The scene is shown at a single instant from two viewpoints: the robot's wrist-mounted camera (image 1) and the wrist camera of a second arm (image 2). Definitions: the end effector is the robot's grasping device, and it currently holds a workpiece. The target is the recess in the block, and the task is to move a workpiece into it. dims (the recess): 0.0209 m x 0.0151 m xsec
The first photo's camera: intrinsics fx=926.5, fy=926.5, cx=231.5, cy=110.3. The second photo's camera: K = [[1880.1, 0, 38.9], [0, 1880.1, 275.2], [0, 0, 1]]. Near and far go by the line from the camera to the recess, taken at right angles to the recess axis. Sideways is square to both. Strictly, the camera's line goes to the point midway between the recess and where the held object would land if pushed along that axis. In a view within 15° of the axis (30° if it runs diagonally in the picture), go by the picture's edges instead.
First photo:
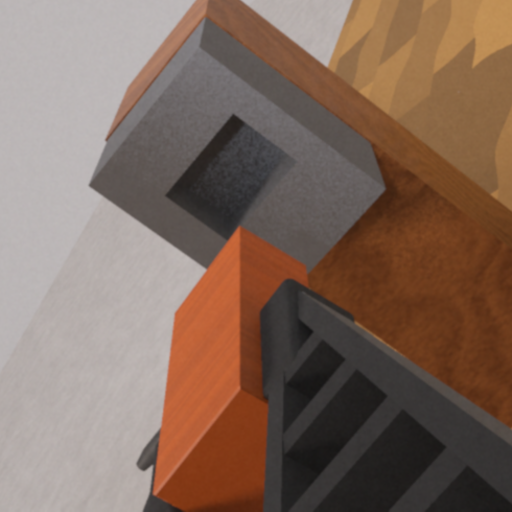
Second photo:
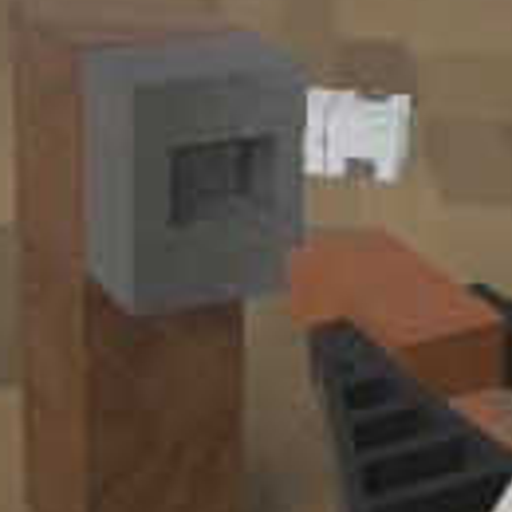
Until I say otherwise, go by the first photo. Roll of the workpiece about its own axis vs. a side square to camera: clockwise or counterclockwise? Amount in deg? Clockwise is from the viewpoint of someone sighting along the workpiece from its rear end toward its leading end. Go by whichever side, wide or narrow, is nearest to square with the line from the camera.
33.8° clockwise
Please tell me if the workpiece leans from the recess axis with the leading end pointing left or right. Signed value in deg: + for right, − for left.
-0.8
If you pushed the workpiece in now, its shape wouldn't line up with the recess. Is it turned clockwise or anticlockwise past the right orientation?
It's turned anticlockwise past it.
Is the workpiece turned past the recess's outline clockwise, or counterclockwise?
counterclockwise
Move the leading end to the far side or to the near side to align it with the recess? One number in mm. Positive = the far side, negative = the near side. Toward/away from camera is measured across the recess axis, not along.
-0.5
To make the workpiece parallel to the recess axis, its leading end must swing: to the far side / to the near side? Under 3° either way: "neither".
neither
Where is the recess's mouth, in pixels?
x=230, y=178
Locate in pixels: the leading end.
x=239, y=288
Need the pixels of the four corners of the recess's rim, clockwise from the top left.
x=233, y=113, x=297, y=161, x=228, y=241, x=164, y=195
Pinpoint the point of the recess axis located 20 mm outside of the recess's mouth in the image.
x=227, y=225
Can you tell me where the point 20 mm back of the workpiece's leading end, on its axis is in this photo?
x=239, y=370
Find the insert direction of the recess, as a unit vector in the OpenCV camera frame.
[0.02, -0.32, 0.95]
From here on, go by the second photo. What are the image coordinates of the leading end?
x=332, y=269
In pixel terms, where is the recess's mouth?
x=223, y=180
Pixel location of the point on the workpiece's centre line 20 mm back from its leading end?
x=393, y=318
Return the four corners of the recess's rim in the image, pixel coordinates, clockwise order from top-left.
x=170, y=148, x=276, y=133, x=274, y=211, x=170, y=228
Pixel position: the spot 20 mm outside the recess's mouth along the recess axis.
x=273, y=217
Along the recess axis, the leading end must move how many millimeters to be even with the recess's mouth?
39.7 mm
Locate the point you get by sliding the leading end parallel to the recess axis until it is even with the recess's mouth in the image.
x=227, y=190
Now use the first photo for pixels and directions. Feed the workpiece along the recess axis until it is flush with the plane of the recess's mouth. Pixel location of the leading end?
x=242, y=181
